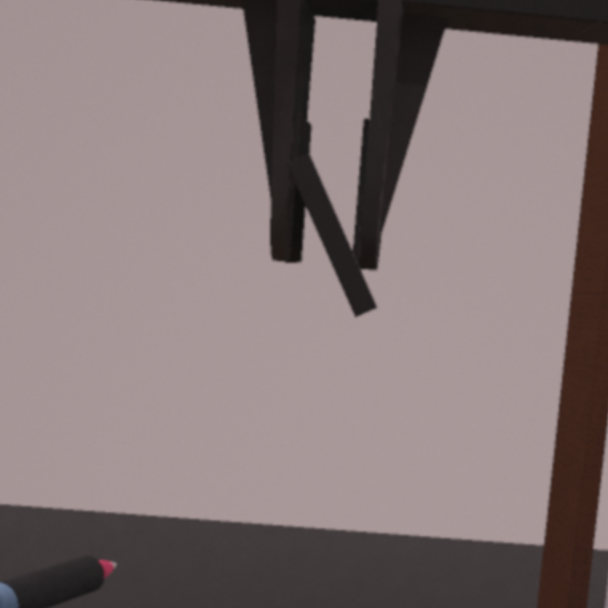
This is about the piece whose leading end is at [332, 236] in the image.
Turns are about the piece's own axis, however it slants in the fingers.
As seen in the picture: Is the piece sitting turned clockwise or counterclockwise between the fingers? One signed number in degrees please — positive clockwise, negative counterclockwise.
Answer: -29
